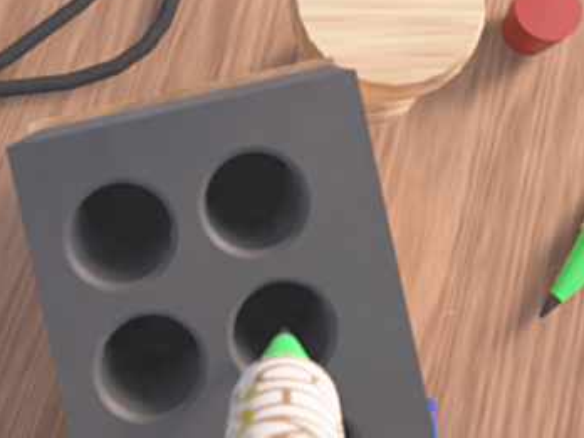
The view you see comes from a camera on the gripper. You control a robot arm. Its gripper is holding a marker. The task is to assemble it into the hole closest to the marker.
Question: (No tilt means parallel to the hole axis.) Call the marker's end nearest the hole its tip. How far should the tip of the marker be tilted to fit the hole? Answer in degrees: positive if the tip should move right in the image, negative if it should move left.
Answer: -6°
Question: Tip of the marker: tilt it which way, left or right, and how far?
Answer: 6° to the left
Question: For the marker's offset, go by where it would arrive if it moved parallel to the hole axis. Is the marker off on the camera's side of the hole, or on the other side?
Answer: the camera's side
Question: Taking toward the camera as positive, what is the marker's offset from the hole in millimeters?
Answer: 1 mm
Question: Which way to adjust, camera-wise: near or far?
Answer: Far.
